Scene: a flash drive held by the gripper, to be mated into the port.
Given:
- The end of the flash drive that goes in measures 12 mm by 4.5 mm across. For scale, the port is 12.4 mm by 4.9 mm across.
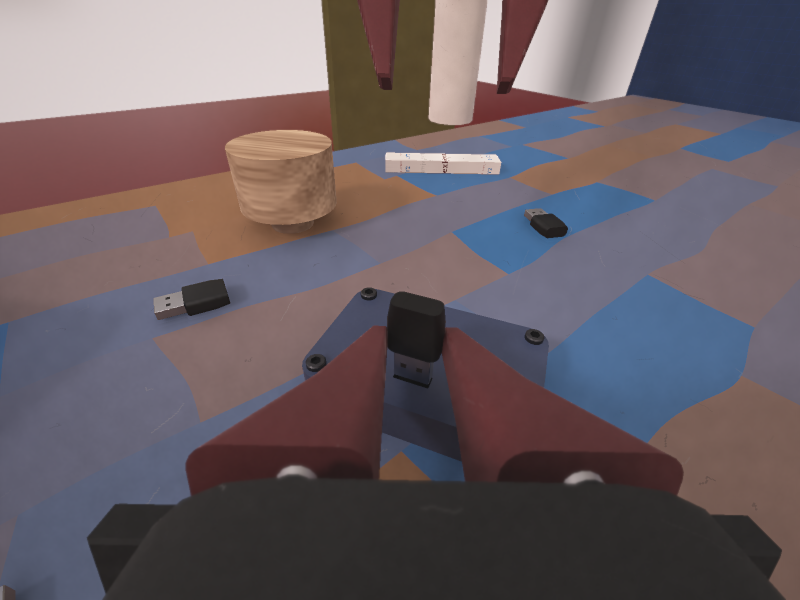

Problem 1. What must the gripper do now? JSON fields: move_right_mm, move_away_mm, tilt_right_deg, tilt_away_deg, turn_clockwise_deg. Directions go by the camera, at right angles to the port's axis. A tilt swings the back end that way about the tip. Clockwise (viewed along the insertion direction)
{"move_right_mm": -0.1, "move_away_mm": -0.1, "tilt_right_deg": 0, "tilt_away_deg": 0, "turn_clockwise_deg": 0}
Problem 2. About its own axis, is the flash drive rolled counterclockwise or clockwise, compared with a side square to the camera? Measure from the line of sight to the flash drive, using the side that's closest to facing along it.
Clockwise
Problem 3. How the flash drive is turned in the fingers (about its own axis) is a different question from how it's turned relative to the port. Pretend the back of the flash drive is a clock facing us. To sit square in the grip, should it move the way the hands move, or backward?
It should move backward, 21°.
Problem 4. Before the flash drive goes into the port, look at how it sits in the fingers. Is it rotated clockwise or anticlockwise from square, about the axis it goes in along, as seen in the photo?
It's rotated clockwise from square.
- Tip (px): (412, 374)
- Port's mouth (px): (412, 377)
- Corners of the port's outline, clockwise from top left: (397, 367), (432, 377), (428, 388), (392, 377)
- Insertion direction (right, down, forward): [-0.02, 0.79, 0.62]
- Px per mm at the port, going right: 3.0
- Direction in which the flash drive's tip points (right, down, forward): [-0.02, 0.78, 0.62]
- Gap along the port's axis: 1 mm
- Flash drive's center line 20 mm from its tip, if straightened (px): (415, 329)
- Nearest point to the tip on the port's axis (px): (412, 375)
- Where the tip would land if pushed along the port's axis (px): (412, 377)
